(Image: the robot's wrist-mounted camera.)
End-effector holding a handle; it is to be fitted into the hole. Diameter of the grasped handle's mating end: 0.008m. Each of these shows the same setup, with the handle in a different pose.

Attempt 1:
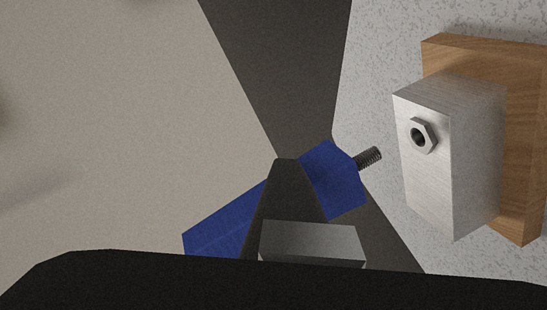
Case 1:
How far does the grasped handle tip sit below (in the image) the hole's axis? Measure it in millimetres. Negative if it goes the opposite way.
-2.4
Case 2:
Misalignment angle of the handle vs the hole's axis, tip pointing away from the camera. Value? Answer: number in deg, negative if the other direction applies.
-2
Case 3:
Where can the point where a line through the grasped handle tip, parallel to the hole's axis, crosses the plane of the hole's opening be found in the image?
(409, 135)
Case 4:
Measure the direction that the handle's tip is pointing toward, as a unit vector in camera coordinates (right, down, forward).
[0.87, -0.47, 0.12]

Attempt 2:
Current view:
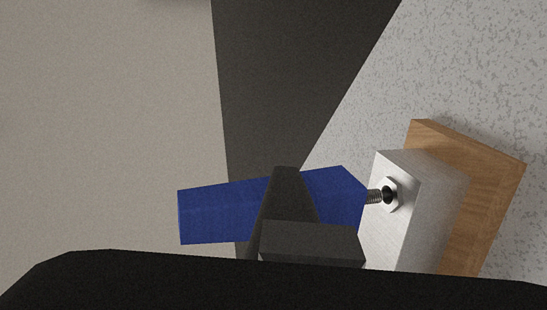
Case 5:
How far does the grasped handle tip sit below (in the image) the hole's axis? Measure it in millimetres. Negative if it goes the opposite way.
0.0
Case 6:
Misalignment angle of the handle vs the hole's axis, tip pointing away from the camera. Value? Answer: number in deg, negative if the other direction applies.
0
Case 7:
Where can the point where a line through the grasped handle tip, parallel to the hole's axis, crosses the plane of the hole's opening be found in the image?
(386, 194)
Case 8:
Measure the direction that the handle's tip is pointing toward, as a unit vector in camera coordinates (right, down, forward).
[0.95, -0.05, 0.32]

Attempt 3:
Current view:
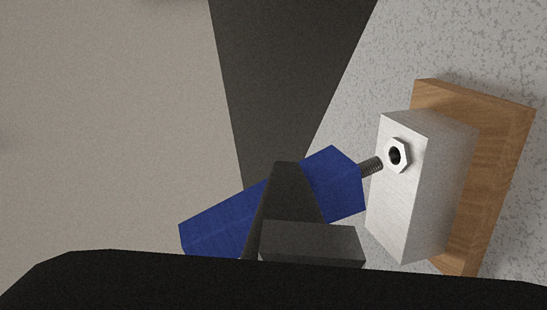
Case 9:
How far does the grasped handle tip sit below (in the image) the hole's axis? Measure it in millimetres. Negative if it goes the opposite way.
+2.2
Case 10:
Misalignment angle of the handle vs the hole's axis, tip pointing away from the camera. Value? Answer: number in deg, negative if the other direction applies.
-7
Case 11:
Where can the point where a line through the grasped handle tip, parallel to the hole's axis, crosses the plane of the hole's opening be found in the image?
(400, 159)
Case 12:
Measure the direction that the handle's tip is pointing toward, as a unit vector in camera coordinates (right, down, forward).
[0.91, -0.38, 0.18]

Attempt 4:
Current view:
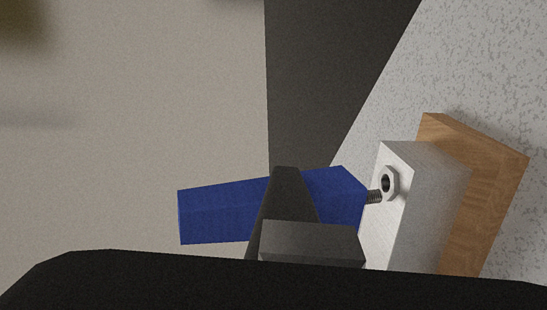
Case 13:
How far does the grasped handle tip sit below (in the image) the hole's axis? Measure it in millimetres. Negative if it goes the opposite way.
+6.5
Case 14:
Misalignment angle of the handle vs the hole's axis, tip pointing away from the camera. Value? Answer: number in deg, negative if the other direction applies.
+9
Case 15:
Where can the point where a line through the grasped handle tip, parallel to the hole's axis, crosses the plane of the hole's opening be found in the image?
(388, 195)
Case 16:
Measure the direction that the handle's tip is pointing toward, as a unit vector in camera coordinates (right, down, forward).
[0.95, -0.05, 0.32]

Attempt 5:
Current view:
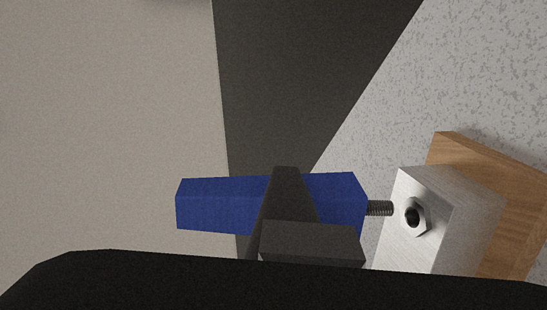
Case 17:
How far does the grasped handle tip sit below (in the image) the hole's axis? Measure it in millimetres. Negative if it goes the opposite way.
-5.4
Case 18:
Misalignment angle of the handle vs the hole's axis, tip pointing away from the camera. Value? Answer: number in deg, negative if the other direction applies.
-12
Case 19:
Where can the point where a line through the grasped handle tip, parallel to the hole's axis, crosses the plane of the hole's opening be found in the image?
(404, 206)
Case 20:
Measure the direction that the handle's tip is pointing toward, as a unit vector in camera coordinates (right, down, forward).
[1.00, 0.04, 0.08]

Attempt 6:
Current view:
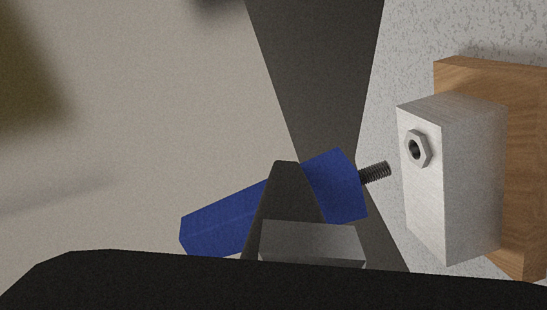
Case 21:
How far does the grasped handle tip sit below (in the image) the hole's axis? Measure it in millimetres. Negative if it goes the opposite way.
+4.5
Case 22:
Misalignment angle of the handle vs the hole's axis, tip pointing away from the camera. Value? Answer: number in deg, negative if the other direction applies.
-5
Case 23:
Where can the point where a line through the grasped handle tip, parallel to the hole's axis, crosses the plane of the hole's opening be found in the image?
(419, 158)
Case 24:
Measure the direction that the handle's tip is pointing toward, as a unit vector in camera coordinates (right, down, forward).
[0.94, -0.34, 0.00]

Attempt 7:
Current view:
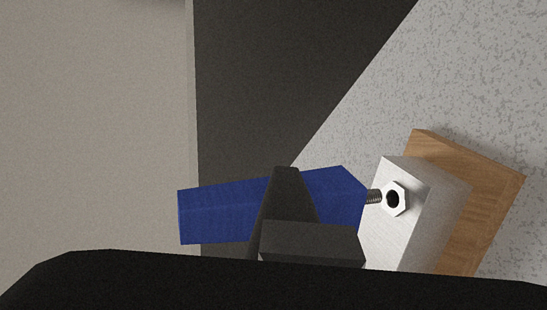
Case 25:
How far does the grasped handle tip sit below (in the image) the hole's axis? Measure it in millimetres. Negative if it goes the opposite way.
-2.0
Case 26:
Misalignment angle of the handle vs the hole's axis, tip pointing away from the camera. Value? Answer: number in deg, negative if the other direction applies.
-7
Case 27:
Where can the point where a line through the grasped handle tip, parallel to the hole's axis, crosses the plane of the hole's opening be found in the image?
(393, 195)
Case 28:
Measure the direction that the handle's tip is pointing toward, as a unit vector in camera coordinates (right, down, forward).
[0.95, -0.05, 0.32]

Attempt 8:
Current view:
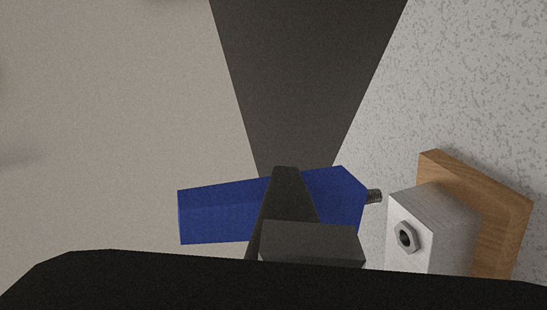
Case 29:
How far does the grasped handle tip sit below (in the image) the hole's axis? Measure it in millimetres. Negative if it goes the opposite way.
-25.4
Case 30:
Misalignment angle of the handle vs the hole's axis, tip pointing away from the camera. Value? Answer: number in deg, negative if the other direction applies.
+9
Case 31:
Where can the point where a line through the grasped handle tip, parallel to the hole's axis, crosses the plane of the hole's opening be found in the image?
(403, 188)
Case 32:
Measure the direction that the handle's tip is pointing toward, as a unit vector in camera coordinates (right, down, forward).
[0.95, -0.05, 0.32]
